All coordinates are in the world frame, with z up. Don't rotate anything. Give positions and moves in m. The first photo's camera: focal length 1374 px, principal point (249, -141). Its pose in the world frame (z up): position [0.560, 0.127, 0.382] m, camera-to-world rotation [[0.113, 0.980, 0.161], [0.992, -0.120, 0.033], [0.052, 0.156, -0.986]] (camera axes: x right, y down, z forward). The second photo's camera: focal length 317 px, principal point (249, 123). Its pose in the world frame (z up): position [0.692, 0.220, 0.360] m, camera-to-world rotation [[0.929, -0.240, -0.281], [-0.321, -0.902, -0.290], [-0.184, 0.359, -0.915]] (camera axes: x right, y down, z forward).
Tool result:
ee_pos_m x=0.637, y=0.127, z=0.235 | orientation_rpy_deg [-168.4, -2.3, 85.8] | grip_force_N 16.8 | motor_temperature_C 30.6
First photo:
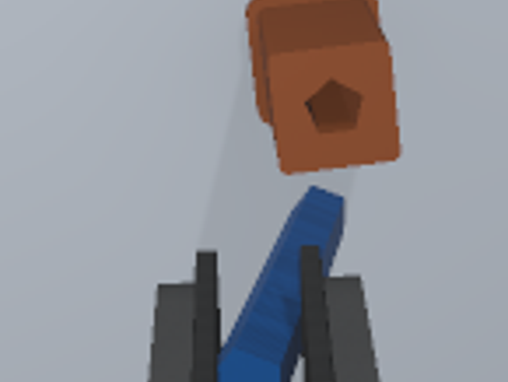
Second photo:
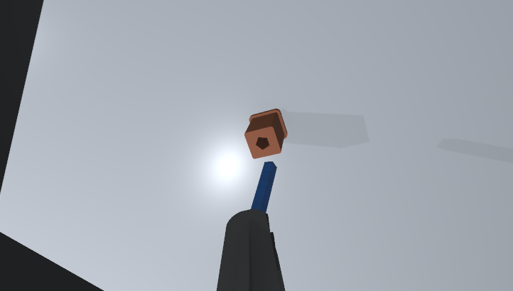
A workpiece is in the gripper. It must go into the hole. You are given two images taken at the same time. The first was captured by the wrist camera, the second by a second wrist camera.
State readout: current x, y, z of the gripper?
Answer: x=0.637, y=0.127, z=0.235

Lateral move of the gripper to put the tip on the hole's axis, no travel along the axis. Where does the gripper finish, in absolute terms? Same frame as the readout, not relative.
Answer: x=0.630, y=0.133, z=0.235
